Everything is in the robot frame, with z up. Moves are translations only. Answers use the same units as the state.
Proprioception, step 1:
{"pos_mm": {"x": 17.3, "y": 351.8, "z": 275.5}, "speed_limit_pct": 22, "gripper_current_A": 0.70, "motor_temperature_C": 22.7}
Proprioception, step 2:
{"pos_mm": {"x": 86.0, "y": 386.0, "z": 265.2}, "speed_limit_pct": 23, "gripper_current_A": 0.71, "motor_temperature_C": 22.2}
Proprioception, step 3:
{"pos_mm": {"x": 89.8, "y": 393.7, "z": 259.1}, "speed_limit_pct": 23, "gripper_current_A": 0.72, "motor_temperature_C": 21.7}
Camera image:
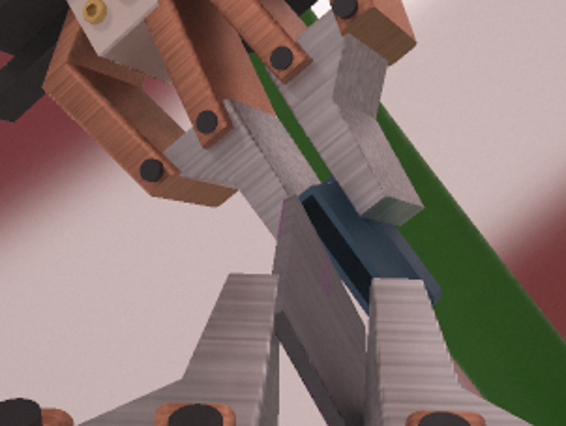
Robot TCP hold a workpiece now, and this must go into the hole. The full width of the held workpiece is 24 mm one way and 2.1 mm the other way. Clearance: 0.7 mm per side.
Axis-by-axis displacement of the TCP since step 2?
{"x": 3.8, "y": 7.7, "z": -6.1}

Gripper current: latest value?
0.72 A

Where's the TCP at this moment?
{"x": 89.8, "y": 393.7, "z": 259.1}
